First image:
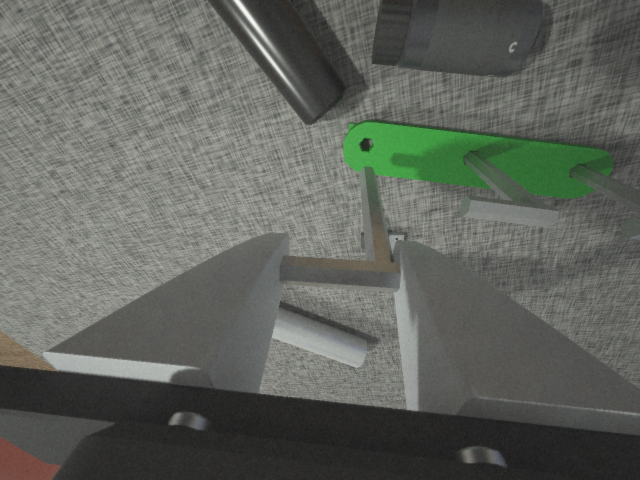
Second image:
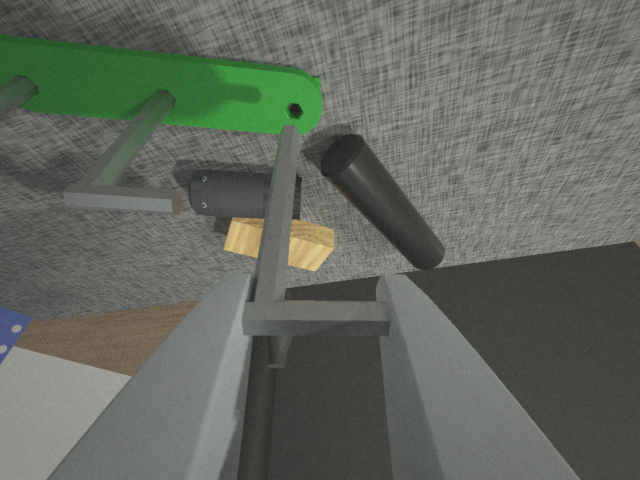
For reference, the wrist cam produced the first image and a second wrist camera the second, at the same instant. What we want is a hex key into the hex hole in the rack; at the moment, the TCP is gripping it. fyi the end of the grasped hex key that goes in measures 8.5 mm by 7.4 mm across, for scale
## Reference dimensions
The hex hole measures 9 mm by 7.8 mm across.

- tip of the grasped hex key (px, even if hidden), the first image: (367, 173)
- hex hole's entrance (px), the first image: (367, 145)
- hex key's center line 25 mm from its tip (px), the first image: (370, 192)
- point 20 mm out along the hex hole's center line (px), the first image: (368, 155)
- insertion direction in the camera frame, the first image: [0.10, -0.57, 0.82]
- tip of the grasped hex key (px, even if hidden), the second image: (290, 132)
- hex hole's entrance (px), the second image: (293, 111)
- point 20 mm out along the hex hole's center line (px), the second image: (291, 132)
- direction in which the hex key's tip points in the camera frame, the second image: [0.00, -0.79, 0.62]
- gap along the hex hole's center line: 31.0 mm
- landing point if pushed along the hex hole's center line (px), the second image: (294, 99)
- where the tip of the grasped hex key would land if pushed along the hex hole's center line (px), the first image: (365, 155)
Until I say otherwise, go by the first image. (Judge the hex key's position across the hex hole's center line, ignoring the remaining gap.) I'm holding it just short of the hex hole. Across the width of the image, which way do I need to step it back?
To the right.
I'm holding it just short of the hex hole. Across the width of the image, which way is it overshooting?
To the left.
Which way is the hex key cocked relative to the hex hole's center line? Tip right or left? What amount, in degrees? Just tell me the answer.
0°
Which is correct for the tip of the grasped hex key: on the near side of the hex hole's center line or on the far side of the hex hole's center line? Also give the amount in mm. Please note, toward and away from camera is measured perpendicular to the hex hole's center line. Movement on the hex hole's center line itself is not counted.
6.0 mm to the far side
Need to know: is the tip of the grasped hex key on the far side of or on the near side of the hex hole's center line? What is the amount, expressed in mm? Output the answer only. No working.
6.0 mm to the far side
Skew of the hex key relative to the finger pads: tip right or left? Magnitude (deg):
0°
